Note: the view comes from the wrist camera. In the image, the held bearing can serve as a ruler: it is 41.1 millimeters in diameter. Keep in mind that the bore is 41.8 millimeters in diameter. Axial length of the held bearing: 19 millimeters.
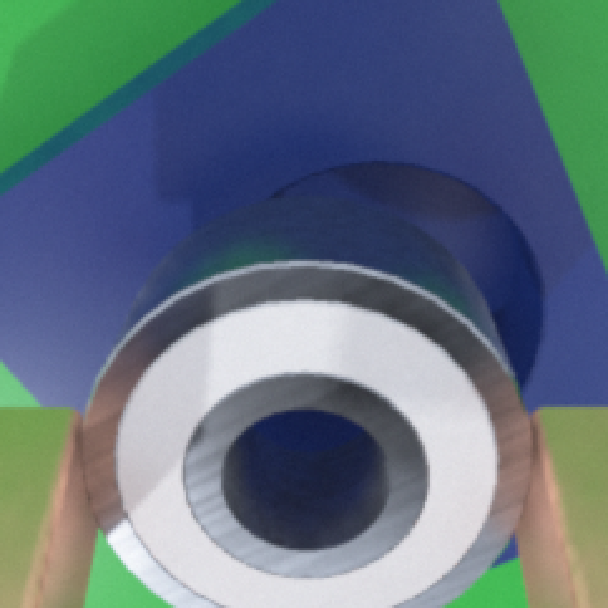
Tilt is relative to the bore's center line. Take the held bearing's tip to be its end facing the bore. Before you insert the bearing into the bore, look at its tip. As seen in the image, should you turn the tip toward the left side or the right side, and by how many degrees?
The left side, 2 degrees
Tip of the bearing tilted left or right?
Right
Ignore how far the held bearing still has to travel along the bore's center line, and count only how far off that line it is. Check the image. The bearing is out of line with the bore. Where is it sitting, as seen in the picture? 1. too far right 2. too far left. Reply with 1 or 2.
2
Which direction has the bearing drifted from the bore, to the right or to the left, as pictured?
It has drifted to the left.
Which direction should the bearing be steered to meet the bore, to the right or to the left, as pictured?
It should be steered to the right.
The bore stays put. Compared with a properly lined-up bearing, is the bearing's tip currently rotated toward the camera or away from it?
The tip is rotated 3° away from the camera.
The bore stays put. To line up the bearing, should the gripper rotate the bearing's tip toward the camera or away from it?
Rotate the tip 3° toward the camera.
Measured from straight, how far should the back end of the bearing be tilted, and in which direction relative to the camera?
3°, away from the camera
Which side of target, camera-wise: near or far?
Near.
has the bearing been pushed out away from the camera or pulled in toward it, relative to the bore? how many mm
pulled in toward the camera, 2 mm
